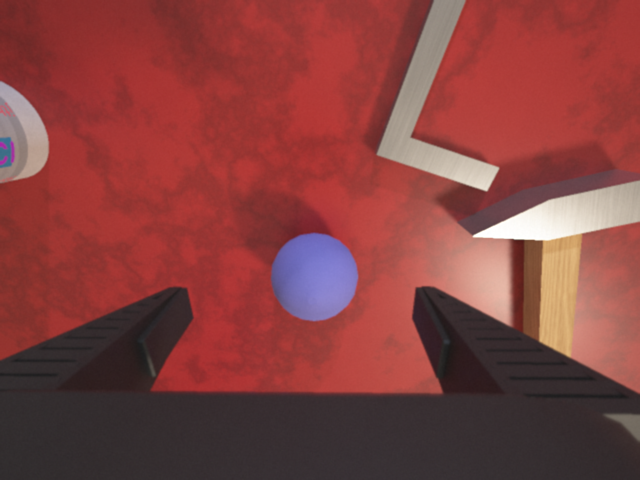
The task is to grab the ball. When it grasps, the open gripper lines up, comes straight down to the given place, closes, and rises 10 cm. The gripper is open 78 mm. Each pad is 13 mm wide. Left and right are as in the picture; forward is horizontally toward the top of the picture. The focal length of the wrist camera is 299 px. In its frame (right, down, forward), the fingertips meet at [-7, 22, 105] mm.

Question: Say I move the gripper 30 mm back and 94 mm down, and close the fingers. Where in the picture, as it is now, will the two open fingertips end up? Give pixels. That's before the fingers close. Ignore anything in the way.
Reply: [256, 260] and [371, 259]

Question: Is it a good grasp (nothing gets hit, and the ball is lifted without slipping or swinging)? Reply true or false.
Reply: true
